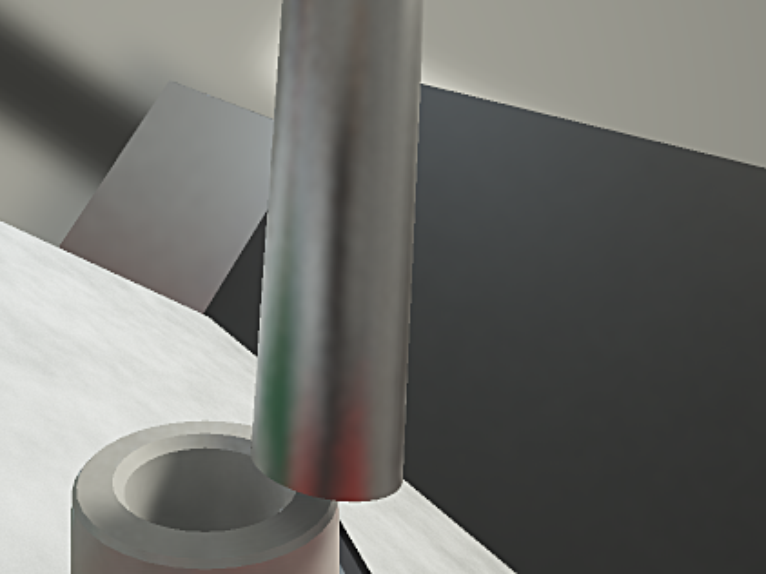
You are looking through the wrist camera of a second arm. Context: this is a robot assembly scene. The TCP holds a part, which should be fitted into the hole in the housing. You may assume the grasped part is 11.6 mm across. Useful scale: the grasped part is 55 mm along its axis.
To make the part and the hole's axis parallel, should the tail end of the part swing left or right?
left

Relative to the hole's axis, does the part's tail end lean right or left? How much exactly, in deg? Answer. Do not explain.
4° right

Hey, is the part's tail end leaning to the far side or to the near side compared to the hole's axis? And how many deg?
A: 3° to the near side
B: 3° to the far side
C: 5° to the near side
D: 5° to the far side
B

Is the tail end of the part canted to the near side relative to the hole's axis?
no

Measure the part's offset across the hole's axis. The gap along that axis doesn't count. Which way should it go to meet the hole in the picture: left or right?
Left

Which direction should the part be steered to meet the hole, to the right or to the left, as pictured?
It should be steered to the left.

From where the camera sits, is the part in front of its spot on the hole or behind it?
in front

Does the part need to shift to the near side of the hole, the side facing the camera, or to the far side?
far

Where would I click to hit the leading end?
x=324, y=462

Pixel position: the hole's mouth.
x=205, y=474

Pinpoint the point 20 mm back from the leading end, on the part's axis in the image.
x=339, y=205

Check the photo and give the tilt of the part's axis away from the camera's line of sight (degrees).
68

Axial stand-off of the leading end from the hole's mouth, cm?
0.33 cm

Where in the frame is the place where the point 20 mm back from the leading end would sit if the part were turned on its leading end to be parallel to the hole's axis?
x=321, y=204
